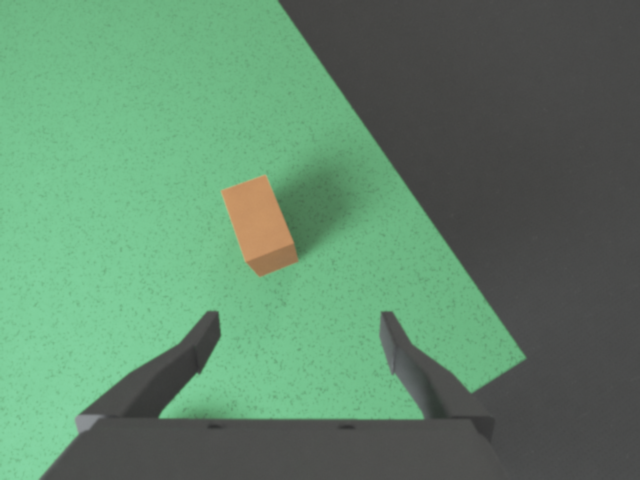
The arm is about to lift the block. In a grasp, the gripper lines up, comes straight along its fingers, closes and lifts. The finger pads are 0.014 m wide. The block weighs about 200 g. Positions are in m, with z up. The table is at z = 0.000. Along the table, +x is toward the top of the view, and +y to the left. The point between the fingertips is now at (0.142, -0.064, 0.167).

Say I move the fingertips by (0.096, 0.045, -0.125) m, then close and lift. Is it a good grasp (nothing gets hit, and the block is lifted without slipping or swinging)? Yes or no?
Yes

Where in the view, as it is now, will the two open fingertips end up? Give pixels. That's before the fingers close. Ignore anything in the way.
(224, 231) and (304, 231)

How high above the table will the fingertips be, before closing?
0.042 m
